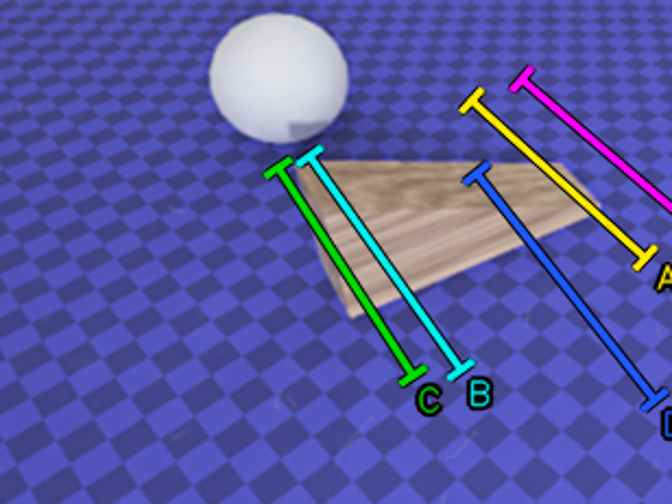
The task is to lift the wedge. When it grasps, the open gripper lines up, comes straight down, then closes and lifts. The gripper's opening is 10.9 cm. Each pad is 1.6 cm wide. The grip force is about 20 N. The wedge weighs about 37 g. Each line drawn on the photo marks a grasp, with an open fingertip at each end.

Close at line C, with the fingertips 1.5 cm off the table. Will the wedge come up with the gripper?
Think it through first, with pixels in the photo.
Open fingertips: [278, 167] and [413, 375]
Way in: clear.
The fingers overlap it by 2.9 cm from their tips.
Width at the pads: 2.7 cm
Once gripped, the pads press on it head-on.
Weight: about 37 g
Center of mass: [426, 219], 3.1 cm horizontally from the middle of where it's gripped
The pads can hold that.
Answer: Yes
